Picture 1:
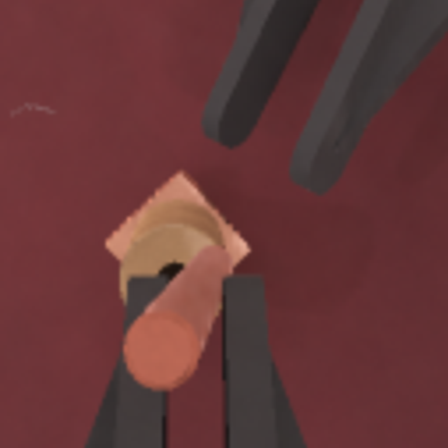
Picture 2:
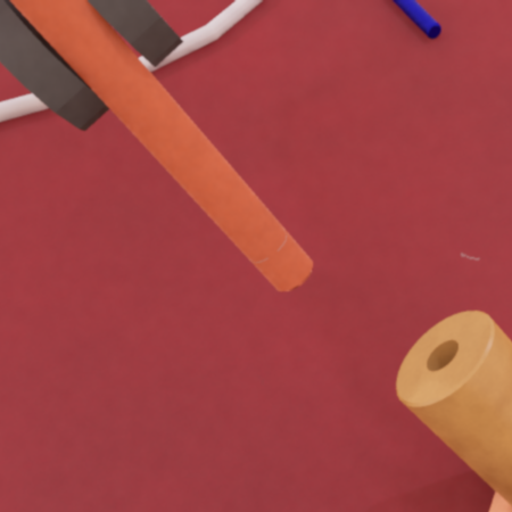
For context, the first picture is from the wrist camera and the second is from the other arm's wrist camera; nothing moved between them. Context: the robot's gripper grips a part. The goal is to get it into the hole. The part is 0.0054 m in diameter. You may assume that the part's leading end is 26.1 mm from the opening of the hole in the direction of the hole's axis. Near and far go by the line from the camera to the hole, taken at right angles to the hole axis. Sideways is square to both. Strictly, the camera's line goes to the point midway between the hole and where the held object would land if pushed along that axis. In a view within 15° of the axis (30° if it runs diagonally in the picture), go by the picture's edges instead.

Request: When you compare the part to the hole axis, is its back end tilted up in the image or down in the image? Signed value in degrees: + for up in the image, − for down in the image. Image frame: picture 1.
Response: +6
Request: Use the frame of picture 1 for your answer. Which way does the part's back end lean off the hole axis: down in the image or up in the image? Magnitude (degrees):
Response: up, 6 degrees
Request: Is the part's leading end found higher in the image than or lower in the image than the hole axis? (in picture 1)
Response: higher
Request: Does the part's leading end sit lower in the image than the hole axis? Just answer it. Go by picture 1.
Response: no
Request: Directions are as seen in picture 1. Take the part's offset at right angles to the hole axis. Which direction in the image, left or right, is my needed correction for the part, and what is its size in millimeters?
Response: Left, 5.9 mm
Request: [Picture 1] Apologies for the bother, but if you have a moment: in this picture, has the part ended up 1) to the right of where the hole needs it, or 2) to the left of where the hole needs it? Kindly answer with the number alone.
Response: 1
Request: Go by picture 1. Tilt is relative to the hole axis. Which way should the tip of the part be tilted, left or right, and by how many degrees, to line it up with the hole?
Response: Left, 4 degrees
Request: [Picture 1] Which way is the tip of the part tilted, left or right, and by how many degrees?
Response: Right, 4 degrees
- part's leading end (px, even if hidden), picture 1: [213, 265]
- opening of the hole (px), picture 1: [174, 280]
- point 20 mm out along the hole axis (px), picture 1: [171, 311]
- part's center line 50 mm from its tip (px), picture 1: [179, 320]
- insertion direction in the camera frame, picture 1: [0.00, 0.06, 1.00]
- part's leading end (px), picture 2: [297, 277]
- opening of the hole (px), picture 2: [442, 355]
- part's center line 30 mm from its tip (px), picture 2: [109, 66]
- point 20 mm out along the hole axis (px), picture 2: [352, 261]
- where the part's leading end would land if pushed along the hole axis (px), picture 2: [428, 406]
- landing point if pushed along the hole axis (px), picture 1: [210, 232]
